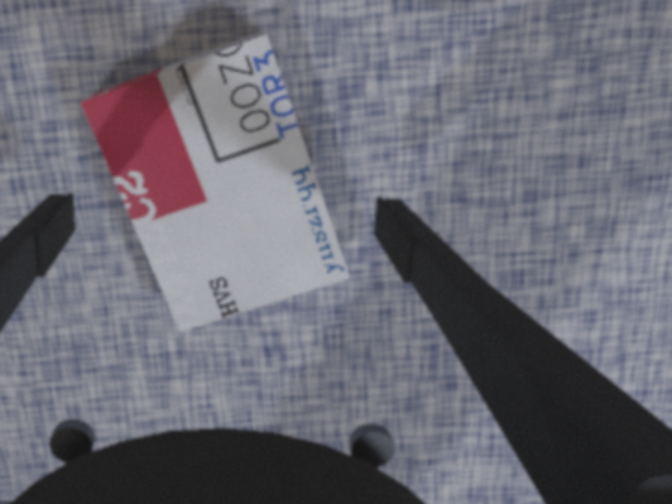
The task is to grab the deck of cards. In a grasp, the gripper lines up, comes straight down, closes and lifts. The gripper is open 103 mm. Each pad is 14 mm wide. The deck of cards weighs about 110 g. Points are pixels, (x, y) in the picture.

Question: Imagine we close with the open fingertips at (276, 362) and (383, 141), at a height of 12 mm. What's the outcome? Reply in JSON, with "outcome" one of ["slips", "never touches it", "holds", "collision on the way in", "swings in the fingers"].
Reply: {"outcome": "slips"}
